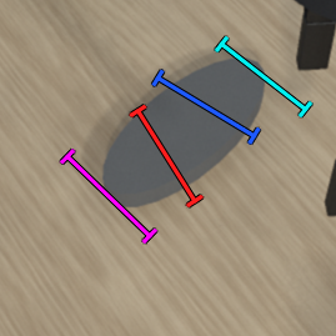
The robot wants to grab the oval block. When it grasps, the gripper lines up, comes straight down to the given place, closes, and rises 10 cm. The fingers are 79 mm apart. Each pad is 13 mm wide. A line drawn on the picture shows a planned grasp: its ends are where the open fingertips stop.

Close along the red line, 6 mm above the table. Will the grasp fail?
No.
